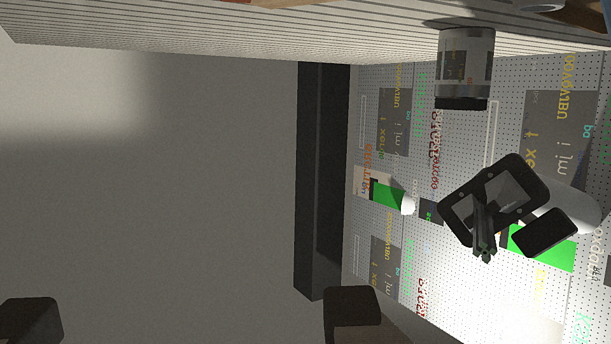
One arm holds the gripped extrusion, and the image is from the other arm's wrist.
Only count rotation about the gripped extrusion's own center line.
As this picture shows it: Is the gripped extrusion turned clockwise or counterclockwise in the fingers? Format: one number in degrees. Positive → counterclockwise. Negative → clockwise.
19

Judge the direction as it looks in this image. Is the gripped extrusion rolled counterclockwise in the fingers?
Yes

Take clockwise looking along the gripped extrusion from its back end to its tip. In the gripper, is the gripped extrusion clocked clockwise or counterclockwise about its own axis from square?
Clockwise

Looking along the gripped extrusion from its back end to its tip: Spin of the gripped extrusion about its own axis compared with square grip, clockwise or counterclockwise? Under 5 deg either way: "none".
Clockwise
